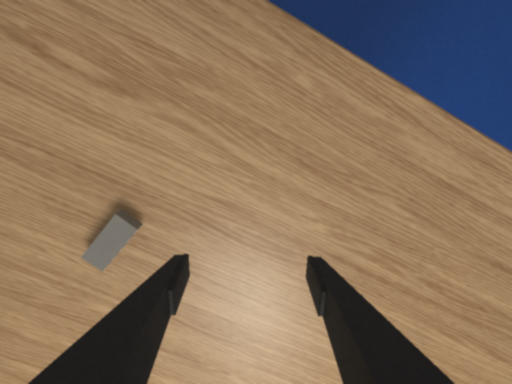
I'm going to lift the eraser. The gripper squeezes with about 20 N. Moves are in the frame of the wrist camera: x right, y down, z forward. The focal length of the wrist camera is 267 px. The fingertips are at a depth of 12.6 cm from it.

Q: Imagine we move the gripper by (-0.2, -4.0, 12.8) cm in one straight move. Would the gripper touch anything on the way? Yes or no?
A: Yes

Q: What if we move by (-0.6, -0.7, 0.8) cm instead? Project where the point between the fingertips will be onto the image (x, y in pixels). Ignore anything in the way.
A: (235, 247)

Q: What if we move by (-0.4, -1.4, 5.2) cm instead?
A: (244, 223)
